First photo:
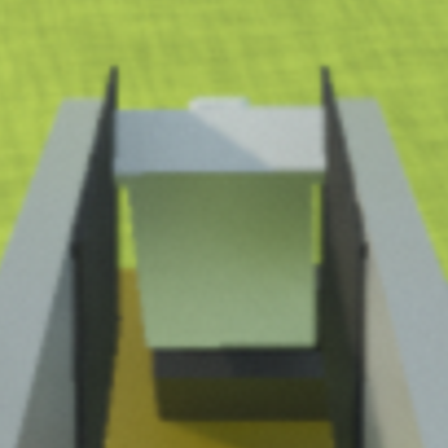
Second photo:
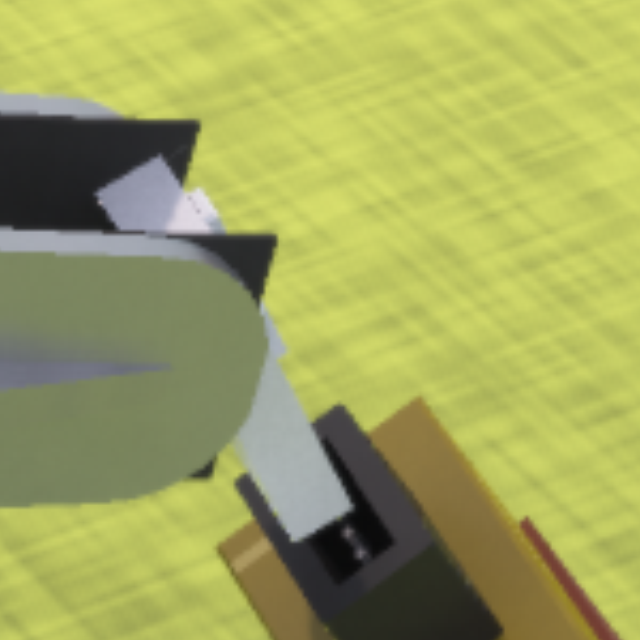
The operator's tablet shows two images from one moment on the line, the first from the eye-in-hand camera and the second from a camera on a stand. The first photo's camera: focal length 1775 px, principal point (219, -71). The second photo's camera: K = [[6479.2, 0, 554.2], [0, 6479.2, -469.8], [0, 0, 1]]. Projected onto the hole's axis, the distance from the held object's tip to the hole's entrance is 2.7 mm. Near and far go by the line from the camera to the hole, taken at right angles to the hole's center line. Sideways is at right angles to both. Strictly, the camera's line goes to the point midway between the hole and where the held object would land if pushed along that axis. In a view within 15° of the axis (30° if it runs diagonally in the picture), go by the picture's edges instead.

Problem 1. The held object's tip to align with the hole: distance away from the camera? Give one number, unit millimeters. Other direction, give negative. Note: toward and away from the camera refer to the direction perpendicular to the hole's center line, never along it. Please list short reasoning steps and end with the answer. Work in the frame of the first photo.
The first photo: tip at (230, 320), hole at (262, 320)
The second photo: tip at (292, 477), hole at (331, 511)
Let g be the gap along the axis, d the offset away from the first photo's camera, and s the offset to the right in the first photo
s ≈ -3.0 mm
In the first photo it looks -0.1 mm out along the axis: 0.36 g + 0.93 d + 0.02 s = -0.1
In the second photo it looks 4.1 mm out along the axis: 0.75 g - 0.05 d - 0.66 s = 4.1
Solving: g = 2.8 mm, d = -1.1 mm
Final answer: 1.1
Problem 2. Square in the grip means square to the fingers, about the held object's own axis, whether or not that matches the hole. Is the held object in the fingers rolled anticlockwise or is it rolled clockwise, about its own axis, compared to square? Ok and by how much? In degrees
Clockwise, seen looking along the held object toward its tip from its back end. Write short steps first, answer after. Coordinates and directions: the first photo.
Across its tip, its midline runs from (148, 321) to (312, 319)
Square in the fingers, that would run from (148, 321) to (312, 318)
So it's rolled about 0°
Final answer: 0°
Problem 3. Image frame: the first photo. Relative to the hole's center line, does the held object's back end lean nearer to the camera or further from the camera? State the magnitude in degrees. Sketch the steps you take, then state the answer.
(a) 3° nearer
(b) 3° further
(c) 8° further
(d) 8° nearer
Tip at (230, 320)
20 mm back along its center line: (222, 199)
If it were straight, that would be at (229, 231)
The difference has a component of 32.8 px further from the camera
At about 11.2 px/mm, that's 32.8 / 11.2 = 2.9 mm
Its back end leans asin(2.9 / 20) = 8° that way, so its tip points nearer to the camera
Final answer: c
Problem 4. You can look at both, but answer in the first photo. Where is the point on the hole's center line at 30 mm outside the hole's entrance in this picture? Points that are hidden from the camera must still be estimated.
(267, 181)
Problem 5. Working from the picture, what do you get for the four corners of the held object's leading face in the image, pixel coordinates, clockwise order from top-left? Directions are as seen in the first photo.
(149, 294), (311, 292), (313, 346), (147, 348)
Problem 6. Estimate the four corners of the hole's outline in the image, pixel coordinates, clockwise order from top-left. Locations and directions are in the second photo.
(268, 480), (326, 437), (396, 542), (337, 587)
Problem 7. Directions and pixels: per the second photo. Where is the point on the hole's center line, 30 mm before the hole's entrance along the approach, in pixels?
(152, 283)
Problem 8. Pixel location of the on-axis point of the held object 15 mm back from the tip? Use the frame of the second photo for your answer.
(224, 347)
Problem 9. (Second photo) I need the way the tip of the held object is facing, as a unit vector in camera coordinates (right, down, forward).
[0.34, 0.77, 0.54]
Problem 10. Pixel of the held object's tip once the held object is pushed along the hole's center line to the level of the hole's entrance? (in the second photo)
(308, 497)
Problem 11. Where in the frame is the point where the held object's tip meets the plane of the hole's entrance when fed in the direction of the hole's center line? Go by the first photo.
(230, 330)
